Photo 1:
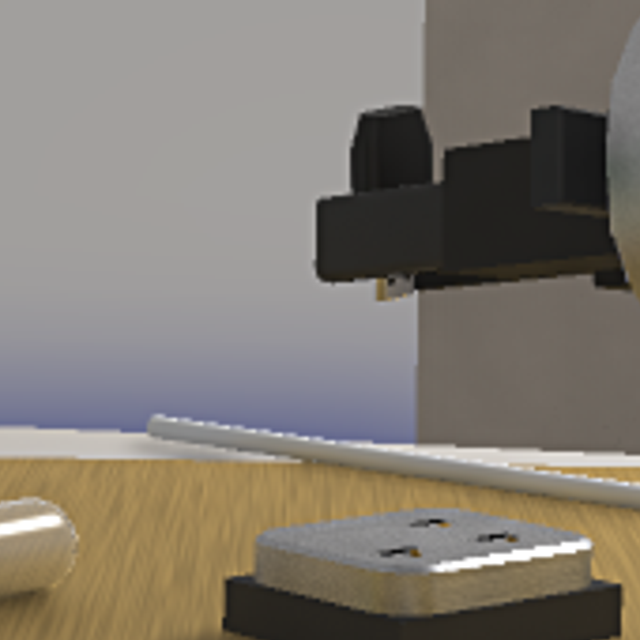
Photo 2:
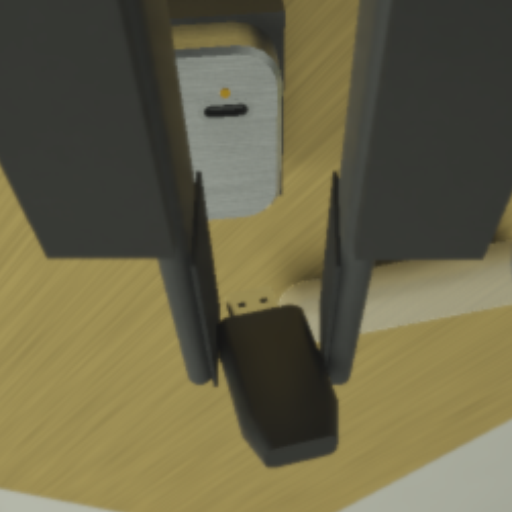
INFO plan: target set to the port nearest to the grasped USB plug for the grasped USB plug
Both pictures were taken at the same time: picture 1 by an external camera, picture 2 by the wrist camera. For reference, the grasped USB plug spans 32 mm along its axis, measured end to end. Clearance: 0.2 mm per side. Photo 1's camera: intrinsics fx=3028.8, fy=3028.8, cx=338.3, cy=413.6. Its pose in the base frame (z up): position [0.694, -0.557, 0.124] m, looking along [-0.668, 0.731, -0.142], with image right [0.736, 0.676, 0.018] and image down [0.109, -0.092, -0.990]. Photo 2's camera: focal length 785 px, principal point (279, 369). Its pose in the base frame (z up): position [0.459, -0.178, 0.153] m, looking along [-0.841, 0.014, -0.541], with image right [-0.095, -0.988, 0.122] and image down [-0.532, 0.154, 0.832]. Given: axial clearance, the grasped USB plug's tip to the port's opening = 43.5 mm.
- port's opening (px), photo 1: (398, 551)
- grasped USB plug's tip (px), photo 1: (394, 297)
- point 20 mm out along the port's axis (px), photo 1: (400, 435)
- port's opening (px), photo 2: (226, 110)
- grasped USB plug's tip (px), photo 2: (248, 293)
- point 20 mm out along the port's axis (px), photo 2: (235, 183)
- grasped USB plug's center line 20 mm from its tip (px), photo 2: (279, 386)
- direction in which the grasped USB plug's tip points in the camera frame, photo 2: [-0.26, -0.76, 0.60]
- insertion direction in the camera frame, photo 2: [-0.12, -0.83, 0.54]
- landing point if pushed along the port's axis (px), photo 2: (226, 120)
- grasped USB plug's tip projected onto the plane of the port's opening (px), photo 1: (389, 549)
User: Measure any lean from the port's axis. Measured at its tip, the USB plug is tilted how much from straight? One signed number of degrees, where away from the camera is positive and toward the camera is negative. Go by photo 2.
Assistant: +5°
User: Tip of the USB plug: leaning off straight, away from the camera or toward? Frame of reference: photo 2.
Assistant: Away
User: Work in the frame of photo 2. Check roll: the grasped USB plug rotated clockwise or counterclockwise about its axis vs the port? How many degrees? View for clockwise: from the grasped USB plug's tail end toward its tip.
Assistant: 0°
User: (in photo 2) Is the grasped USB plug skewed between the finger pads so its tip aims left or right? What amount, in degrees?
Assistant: left, 15°
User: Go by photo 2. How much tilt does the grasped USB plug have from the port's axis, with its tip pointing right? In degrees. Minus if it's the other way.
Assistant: -8
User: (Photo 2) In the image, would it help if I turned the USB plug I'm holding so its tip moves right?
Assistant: Yes
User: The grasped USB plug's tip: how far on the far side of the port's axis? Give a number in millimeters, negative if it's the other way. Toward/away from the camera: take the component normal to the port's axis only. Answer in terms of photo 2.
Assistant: 2.3
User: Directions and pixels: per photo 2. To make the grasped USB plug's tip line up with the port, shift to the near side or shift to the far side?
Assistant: near side
